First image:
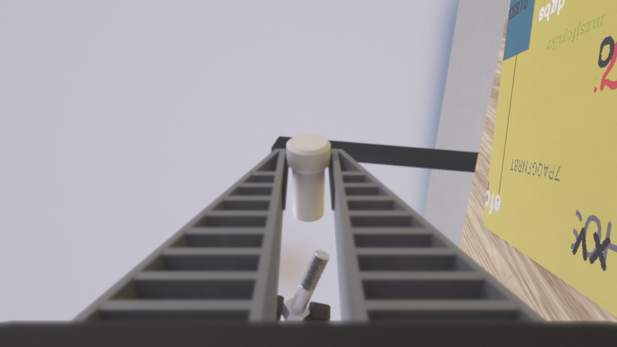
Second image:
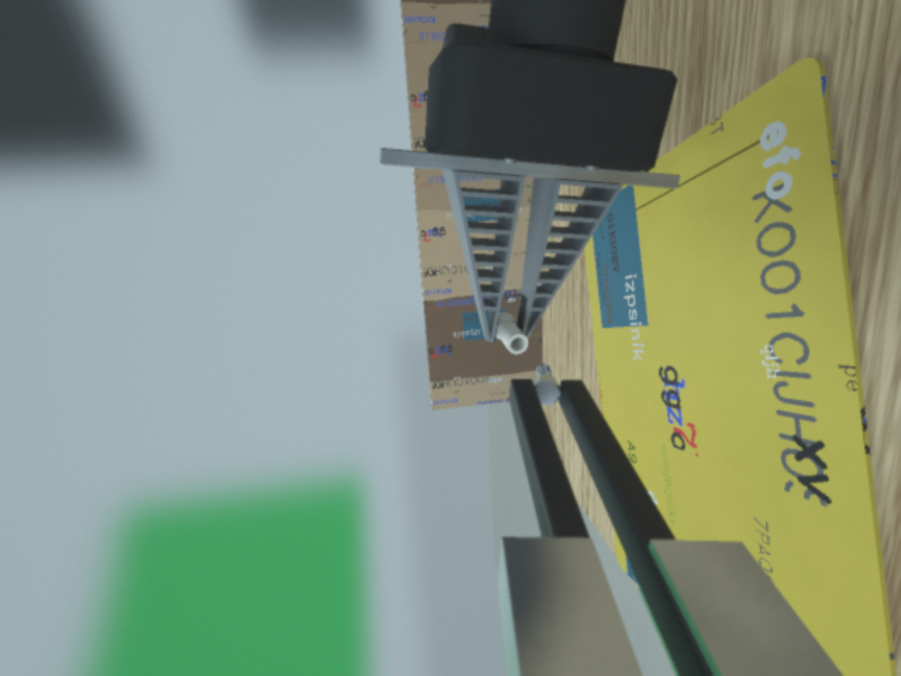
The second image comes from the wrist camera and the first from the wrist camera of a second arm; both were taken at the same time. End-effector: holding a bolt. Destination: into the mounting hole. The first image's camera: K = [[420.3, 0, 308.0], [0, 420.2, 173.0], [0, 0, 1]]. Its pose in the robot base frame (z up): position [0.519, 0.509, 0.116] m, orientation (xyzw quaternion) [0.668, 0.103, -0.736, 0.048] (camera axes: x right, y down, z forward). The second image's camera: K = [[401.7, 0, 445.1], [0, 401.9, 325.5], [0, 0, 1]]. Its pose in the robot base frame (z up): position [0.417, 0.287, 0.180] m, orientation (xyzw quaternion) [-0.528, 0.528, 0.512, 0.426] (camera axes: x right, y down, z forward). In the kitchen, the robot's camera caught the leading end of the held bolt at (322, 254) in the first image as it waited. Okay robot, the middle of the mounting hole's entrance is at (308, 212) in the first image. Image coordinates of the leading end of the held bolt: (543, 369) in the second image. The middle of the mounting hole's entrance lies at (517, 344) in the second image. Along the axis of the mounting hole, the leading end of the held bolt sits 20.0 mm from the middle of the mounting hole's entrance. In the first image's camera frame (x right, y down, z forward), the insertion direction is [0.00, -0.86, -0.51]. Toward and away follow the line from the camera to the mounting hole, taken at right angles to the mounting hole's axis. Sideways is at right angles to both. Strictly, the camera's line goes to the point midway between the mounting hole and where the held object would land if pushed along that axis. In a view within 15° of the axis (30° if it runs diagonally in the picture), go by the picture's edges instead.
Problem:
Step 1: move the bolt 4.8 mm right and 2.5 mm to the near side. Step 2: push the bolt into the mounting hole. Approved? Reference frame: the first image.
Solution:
No. That move goes the wrong way. Tilt the bolt's back end 22° right and 12° to the far side, pivoting on its leading end. Move the bolt 4.8 mm left and 2.5 mm to the near side. Then slide it straight in.
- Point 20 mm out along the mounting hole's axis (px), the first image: (308, 258)
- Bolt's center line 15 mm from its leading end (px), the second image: (545, 380)
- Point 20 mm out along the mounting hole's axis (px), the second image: (533, 364)
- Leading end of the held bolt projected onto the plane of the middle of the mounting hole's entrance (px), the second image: (526, 348)
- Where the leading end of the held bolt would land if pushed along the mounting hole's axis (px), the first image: (323, 208)
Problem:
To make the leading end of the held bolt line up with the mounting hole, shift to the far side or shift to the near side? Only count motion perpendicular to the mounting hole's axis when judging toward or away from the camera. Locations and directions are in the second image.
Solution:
Near side
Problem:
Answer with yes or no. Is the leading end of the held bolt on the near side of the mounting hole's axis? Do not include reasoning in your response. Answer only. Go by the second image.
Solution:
No
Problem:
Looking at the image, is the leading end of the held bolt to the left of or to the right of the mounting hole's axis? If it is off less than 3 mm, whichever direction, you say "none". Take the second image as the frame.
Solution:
none
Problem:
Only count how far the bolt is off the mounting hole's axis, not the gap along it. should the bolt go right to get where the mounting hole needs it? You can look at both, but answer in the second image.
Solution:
no
